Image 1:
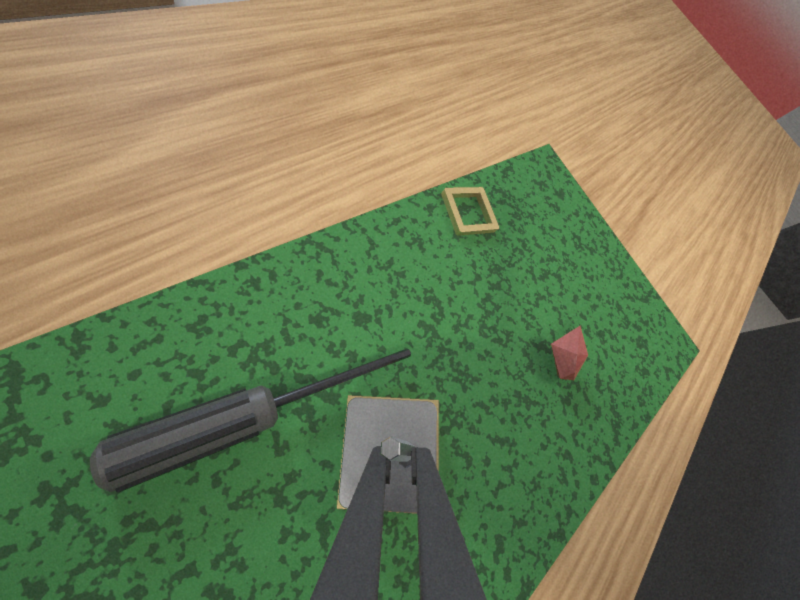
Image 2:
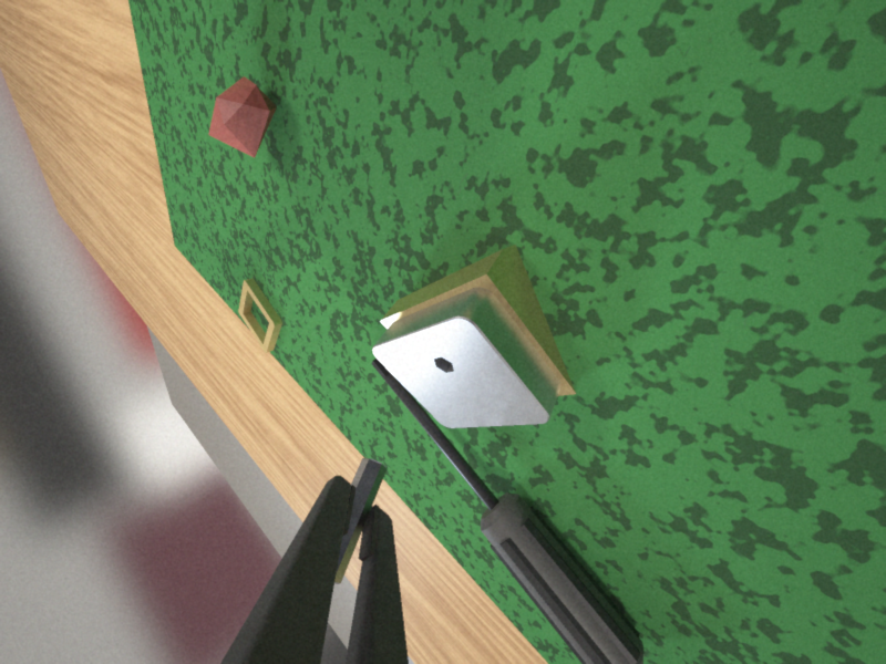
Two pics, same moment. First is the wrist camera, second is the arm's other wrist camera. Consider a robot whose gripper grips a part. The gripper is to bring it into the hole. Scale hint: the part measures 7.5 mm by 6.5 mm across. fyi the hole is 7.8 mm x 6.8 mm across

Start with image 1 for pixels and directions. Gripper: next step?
Tilt the part's tail end 12.0° to the right and 3.0° toward the bottom of the picture, pivoting on its tip. Shift the part 4.8 mm toward the bottom of the picture. Then slide it straight in.
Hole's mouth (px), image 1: [406, 459]
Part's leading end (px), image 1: [407, 451]
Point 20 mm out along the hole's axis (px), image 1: [406, 462]
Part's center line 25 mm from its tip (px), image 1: [392, 448]
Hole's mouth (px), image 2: [443, 365]
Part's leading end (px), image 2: [375, 462]
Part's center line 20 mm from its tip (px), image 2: [342, 539]
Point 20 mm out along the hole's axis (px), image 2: [413, 414]
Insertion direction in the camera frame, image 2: [0.45, -0.67, 0.59]
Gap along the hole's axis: 36.3 mm
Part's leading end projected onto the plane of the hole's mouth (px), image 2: [434, 367]
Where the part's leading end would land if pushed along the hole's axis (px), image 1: [406, 449]
